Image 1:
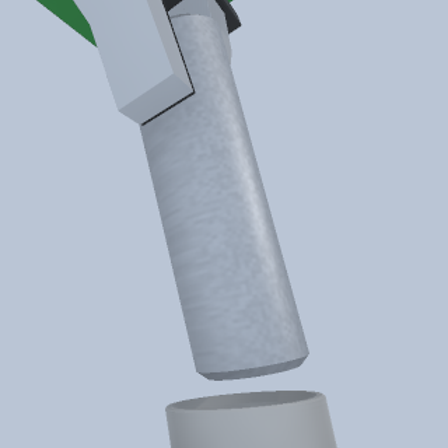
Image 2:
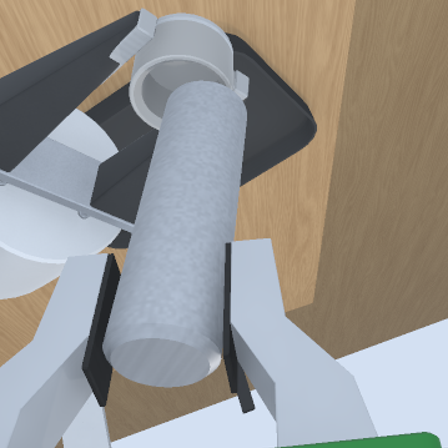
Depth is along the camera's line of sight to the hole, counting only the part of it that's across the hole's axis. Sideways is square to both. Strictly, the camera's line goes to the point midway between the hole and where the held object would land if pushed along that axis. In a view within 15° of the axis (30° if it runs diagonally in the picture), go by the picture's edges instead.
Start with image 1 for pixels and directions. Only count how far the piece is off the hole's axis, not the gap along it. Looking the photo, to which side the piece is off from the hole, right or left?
Right
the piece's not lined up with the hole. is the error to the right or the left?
to the right
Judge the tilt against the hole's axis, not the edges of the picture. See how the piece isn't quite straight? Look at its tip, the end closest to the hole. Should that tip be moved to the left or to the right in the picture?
Left
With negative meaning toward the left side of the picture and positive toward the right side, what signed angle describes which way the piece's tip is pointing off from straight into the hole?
+3°
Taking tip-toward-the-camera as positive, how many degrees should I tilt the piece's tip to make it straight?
4 degrees
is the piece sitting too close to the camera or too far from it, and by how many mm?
too far from the camera, 6.8 mm
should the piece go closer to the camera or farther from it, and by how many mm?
closer to the camera, 6.8 mm
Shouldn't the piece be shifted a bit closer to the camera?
Yes
